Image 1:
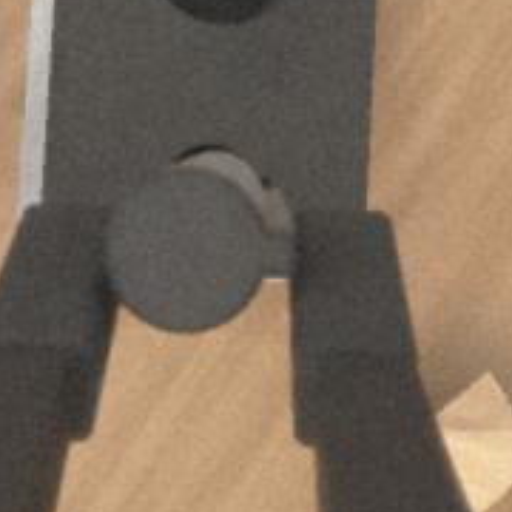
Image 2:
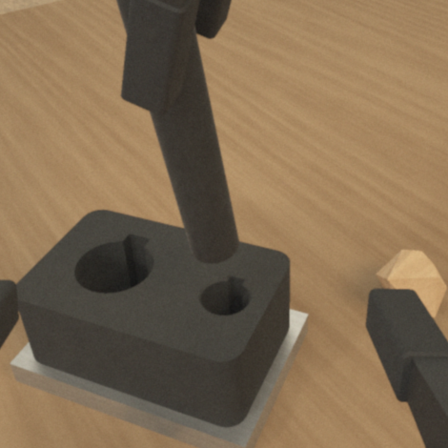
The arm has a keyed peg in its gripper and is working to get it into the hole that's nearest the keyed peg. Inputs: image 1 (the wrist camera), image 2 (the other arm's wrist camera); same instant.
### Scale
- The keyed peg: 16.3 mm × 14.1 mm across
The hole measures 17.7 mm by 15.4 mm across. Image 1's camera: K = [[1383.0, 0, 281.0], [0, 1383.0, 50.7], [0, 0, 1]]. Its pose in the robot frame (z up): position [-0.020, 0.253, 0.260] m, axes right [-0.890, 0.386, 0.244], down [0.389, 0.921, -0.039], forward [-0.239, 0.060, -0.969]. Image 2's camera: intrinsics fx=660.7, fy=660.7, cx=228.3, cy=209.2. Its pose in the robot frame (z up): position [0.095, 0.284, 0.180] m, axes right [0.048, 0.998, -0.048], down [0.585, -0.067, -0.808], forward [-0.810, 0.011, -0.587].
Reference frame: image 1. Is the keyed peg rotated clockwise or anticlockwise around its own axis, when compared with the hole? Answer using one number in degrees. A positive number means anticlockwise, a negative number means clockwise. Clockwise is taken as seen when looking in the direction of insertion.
2
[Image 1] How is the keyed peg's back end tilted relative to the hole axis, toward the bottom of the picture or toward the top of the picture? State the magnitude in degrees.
Up, 1°
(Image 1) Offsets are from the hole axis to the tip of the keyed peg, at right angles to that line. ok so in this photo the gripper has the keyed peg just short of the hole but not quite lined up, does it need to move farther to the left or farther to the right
farther to the right
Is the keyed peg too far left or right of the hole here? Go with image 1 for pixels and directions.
left
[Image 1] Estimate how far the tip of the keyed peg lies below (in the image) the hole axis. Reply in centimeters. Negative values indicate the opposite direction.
-0.03
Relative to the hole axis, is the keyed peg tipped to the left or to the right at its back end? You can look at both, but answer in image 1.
Left
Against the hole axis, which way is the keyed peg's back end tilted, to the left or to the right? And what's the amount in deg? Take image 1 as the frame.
Left, 13°
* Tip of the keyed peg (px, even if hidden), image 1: (215, 199)
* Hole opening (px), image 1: (211, 192)
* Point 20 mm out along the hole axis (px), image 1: (237, 200)
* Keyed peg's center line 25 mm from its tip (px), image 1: (209, 209)
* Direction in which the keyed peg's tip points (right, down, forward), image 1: [-0.02, 0.06, 1.00]
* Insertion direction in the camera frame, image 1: [-0.24, 0.04, 0.97]
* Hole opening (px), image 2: (225, 296)
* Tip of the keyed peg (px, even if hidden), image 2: (215, 245)
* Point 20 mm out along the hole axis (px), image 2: (221, 246)
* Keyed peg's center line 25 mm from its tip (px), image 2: (199, 184)
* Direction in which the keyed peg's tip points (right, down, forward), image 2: [0.14, 0.66, 0.73]
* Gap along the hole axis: 2.33 cm
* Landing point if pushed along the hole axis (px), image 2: (219, 304)
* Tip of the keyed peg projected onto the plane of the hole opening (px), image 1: (186, 190)
